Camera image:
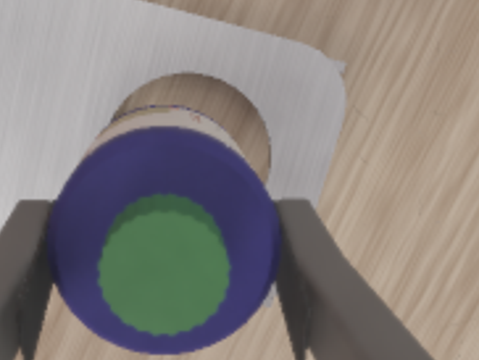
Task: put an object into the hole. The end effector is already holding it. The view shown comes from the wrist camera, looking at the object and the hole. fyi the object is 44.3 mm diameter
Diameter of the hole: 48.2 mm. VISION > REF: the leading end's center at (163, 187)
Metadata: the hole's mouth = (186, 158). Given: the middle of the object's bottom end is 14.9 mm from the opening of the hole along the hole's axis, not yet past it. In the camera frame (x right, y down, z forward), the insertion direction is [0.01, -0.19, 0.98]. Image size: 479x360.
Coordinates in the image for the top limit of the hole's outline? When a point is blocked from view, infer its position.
(187, 72)
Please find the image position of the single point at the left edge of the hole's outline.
(102, 158)
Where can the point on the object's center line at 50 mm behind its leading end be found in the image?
(163, 247)
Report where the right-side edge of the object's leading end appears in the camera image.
(239, 187)
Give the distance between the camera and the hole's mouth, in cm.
18.6 cm
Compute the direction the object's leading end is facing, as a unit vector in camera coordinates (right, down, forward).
[0.00, -0.22, 0.98]
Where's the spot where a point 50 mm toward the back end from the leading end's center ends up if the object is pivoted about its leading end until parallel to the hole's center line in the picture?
(159, 240)
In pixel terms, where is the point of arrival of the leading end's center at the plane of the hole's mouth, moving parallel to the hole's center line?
(164, 177)
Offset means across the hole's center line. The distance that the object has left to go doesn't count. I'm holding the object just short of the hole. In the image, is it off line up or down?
down
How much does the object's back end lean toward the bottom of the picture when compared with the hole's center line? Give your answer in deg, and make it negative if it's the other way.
2
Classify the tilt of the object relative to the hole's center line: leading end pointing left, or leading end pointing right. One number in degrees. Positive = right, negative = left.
-1
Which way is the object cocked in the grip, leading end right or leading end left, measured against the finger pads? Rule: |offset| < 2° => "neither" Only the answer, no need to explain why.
neither
